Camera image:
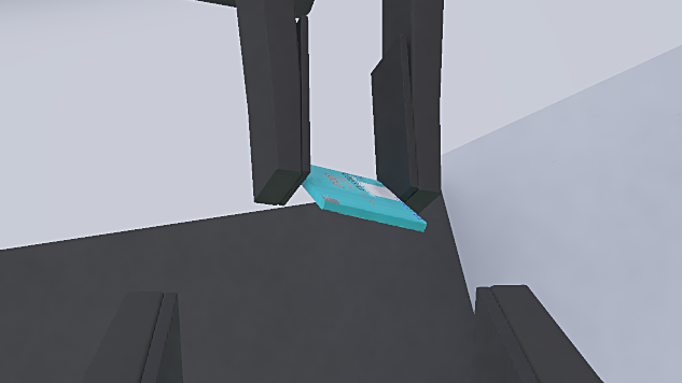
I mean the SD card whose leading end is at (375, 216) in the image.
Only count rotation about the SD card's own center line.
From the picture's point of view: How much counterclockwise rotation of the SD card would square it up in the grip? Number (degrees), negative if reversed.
4.8
